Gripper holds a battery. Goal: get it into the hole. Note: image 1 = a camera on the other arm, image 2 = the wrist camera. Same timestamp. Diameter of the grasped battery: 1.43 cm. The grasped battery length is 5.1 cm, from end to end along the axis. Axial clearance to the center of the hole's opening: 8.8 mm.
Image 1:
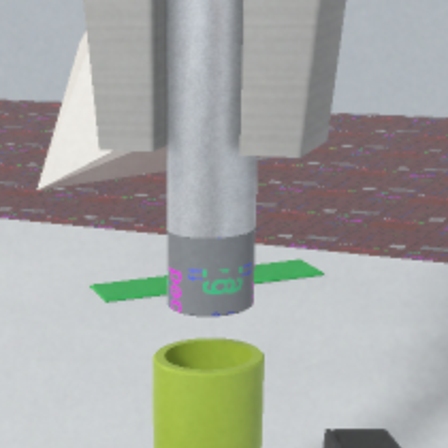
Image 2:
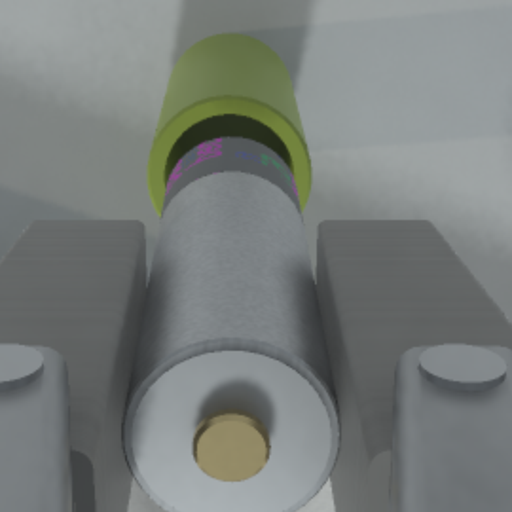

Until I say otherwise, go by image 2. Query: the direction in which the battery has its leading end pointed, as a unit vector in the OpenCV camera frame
[0.00, -0.40, 0.92]
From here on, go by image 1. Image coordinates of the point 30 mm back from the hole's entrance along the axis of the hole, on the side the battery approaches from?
(210, 177)
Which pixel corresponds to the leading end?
(210, 305)
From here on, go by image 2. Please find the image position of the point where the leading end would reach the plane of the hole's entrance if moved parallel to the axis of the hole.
(231, 177)
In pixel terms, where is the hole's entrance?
(229, 178)
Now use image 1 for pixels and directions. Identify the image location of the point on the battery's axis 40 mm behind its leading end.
(213, 54)
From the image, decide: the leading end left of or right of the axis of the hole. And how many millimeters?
Right, 0.2 mm
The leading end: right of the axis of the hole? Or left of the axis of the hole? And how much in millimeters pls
Right, 0.2 mm
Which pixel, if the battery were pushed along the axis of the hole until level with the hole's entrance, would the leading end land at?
(209, 354)
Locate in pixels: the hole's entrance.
(208, 354)
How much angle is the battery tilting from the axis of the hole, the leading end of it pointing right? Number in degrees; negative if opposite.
0
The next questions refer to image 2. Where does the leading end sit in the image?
(231, 201)
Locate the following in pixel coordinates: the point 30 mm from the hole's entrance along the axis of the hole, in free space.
(228, 275)
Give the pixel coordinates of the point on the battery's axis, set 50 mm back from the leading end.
(231, 440)
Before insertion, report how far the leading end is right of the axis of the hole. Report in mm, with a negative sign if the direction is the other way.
+0.2
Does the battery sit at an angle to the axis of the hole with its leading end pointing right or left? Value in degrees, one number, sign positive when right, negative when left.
0
